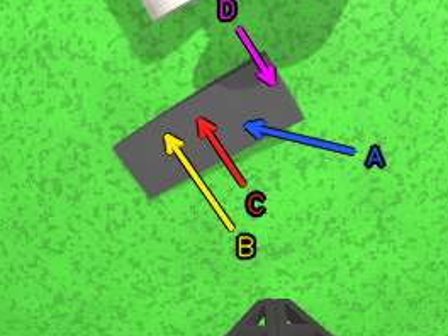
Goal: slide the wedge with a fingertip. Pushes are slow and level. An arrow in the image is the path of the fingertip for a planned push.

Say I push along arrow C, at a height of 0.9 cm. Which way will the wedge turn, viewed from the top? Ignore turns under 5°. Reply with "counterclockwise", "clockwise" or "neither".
clockwise
